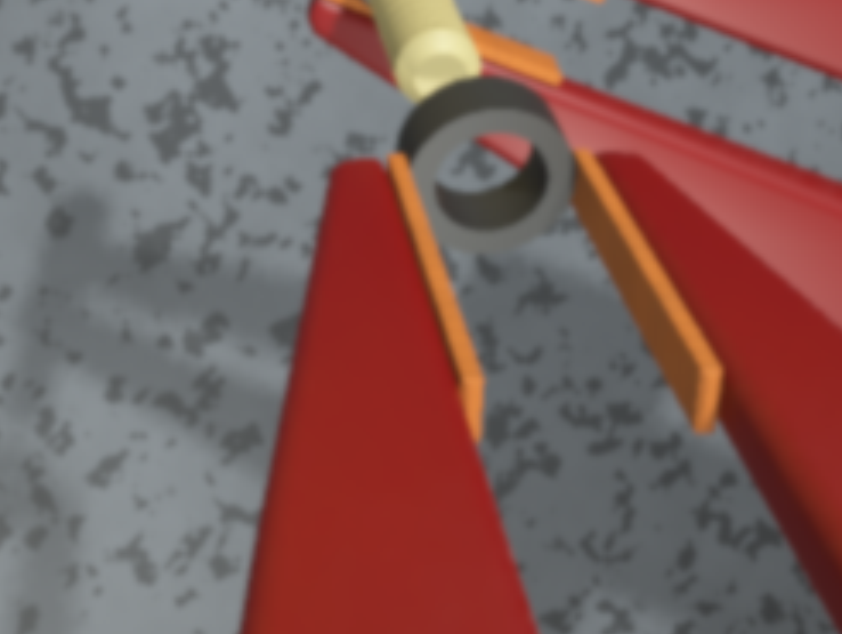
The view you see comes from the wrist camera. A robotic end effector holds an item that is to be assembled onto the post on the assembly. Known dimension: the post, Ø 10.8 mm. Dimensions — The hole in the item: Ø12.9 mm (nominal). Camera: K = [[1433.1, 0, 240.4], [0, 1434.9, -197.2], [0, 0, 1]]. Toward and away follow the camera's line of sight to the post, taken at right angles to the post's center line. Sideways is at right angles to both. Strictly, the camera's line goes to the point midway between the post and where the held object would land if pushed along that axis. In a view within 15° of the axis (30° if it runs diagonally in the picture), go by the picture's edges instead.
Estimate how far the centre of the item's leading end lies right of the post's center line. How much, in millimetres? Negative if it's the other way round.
1
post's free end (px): [441, 77]
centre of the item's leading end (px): [476, 145]
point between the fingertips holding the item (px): [486, 176]
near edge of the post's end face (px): [432, 55]
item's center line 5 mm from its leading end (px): [486, 170]
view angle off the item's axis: 37.1 degrees
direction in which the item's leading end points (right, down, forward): [-0.08, -0.36, 0.93]
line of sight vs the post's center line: 31.4 degrees
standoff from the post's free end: 15 mm
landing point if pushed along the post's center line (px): [449, 80]
